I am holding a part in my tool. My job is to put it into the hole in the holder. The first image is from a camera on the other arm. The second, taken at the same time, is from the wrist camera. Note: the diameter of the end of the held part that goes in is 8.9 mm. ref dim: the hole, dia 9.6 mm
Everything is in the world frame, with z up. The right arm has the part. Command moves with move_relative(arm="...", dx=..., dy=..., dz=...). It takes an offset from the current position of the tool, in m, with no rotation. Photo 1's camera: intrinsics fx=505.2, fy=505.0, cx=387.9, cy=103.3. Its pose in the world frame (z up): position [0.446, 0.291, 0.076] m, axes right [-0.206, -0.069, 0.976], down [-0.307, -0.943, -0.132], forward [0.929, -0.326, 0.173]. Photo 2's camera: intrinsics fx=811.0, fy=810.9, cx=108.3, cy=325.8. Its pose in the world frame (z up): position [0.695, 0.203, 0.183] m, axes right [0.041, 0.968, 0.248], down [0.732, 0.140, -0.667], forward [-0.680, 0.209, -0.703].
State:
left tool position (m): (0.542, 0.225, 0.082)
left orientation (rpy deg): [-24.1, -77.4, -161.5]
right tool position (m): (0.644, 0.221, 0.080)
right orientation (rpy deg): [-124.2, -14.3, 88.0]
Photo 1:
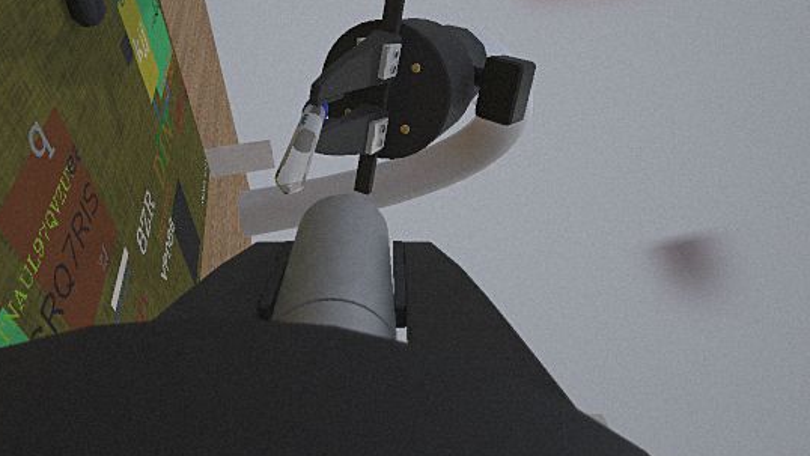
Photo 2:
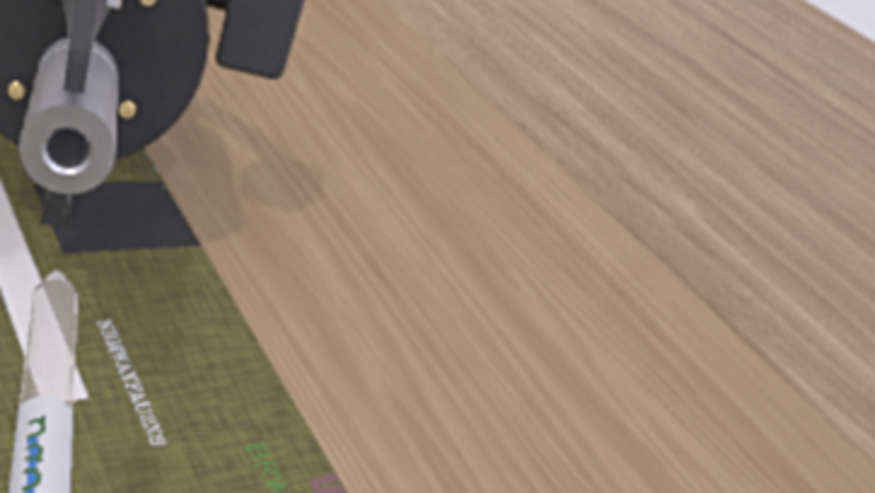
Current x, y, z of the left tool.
(0.542, 0.225, 0.082)
